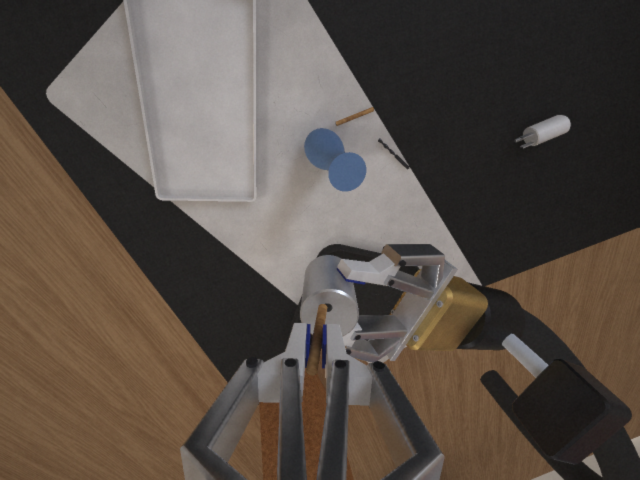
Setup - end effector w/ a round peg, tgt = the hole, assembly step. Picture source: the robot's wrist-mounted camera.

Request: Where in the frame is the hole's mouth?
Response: (327, 307)
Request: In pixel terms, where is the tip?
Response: (322, 306)
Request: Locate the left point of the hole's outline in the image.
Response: (322, 307)
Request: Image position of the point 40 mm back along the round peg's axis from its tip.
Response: (313, 360)
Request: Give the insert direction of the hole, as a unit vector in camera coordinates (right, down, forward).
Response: [0.01, -0.37, 0.93]
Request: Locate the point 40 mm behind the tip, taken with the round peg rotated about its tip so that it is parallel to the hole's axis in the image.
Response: (322, 354)
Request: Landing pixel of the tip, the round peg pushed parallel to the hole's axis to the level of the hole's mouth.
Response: (322, 303)
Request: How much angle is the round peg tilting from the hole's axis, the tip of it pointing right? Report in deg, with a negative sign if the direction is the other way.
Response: 6
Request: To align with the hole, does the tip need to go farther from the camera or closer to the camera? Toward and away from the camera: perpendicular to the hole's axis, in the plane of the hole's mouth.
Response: farther
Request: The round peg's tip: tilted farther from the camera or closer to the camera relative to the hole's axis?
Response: closer
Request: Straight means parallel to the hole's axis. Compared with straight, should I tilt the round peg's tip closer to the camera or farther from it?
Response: Farther from the camera.
